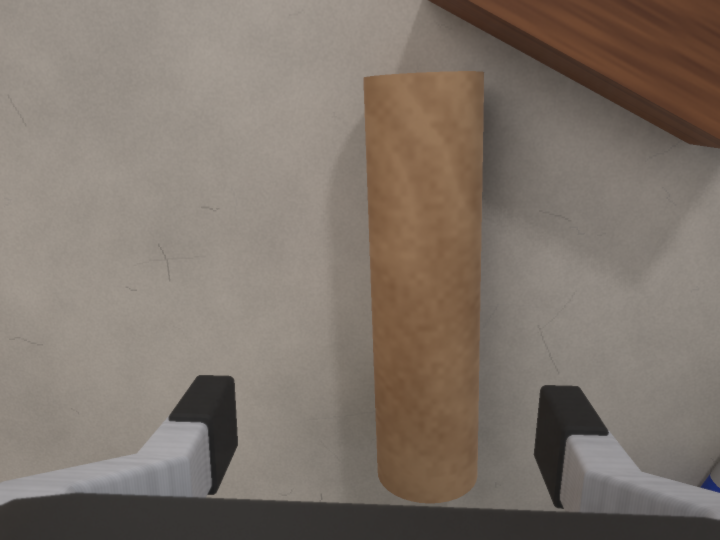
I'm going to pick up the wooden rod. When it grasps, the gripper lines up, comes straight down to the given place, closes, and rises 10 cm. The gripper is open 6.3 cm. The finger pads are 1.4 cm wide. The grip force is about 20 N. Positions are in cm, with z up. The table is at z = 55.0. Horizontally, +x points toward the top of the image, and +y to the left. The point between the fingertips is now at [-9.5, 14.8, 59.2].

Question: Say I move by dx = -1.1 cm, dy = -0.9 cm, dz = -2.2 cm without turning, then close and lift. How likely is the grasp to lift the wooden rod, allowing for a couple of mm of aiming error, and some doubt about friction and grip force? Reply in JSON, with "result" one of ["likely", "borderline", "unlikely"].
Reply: {"result": "borderline"}
